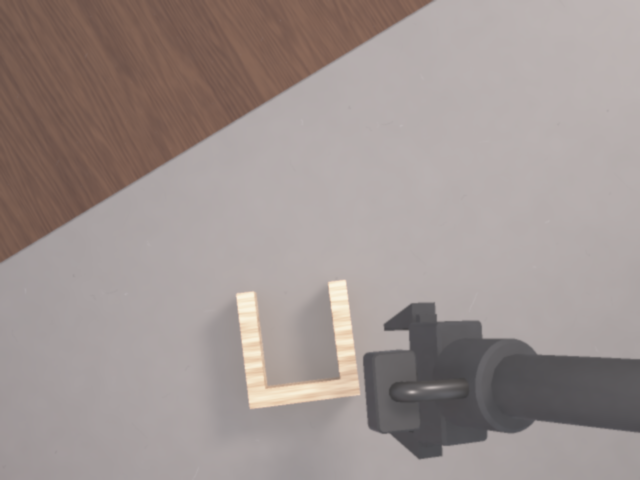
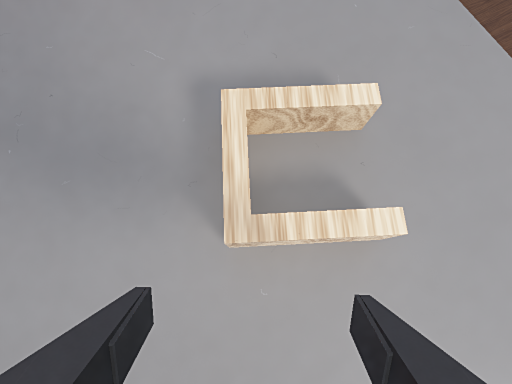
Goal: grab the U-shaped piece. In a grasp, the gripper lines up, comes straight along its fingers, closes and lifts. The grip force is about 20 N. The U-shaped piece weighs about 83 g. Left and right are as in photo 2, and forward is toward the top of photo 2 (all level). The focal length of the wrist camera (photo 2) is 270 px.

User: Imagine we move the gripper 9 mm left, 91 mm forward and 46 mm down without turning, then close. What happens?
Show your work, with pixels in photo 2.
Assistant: Open fingertips: (178, 143) and (299, 147)
Their height above the table: 22 mm
Way in: clear.
The fingers overlap it by 18 mm from their tips.
Width at the pads: 16 mm
Once gripped, the pads press on it head-on.
Weight: about 83 g
Center of mass: (286, 167)
The pads can hold that.
Answer: It's held firmly, and lifts cleanly.
